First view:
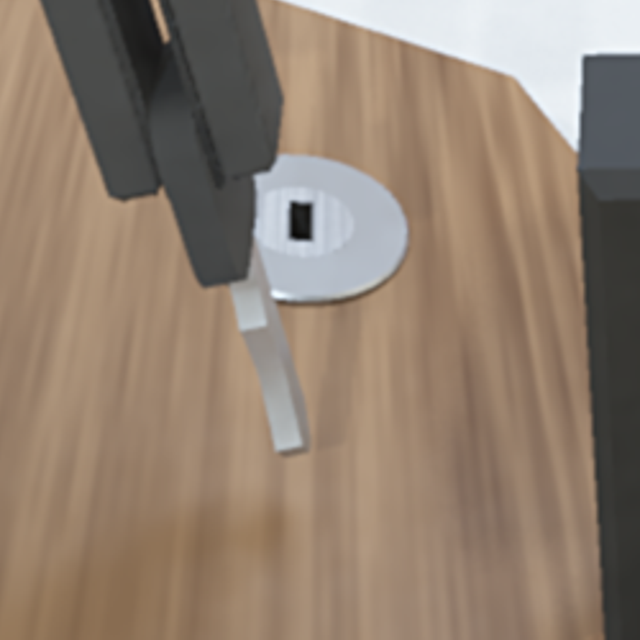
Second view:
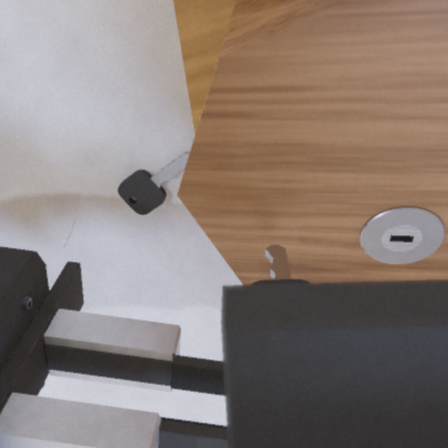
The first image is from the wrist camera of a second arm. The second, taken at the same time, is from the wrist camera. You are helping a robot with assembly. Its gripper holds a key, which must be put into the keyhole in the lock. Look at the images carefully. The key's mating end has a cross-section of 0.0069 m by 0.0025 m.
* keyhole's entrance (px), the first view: [301, 221]
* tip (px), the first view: [297, 448]
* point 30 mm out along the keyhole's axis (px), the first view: [331, 18]
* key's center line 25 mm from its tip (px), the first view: [232, 239]
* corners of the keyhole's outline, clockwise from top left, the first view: [288, 200], [313, 202], [313, 242], [287, 240]
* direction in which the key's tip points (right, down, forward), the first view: [0.16, 0.88, 0.44]
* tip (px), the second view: [274, 247]
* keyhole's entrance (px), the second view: [401, 238]
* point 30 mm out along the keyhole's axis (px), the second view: [410, 311]
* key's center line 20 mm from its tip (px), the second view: [278, 277]
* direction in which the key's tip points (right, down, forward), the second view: [0.03, -0.50, 0.87]
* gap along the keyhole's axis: 6.8 mm
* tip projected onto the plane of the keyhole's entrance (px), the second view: [276, 233]
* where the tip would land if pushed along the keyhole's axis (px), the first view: [290, 494]

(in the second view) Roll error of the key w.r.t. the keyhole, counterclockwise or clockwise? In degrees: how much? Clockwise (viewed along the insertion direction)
clockwise, 1 degree

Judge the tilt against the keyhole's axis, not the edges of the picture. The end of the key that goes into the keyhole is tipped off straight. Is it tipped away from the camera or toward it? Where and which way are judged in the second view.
away

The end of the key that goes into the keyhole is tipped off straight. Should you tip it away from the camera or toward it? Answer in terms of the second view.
toward

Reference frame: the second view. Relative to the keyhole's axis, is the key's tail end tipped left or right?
right

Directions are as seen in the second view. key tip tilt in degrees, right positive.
-10

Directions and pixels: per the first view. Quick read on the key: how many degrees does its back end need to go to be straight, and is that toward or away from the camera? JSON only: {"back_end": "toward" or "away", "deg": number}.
{"back_end": "toward", "deg": 7}
